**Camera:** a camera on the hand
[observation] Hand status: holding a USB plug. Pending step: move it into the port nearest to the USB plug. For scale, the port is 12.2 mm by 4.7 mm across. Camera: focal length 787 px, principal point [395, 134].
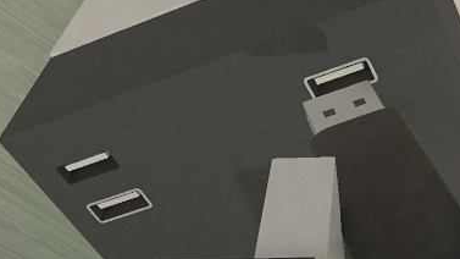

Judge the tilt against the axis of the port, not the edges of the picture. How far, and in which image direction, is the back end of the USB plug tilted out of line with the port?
18° to the right
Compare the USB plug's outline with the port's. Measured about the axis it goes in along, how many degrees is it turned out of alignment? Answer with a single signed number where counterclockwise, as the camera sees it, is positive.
-11 degrees
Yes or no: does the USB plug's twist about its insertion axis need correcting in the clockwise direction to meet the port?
No
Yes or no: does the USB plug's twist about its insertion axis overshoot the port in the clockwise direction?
Yes
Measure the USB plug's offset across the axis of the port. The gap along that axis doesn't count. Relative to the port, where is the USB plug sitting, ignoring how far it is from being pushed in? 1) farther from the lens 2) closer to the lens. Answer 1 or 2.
2
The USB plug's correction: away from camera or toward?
Away from the camera.
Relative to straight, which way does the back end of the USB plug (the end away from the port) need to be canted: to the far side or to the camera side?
Far side
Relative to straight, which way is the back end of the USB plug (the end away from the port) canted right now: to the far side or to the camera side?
Camera side
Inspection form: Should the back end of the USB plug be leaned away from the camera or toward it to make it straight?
The back end should be leaned 4° away from the camera.
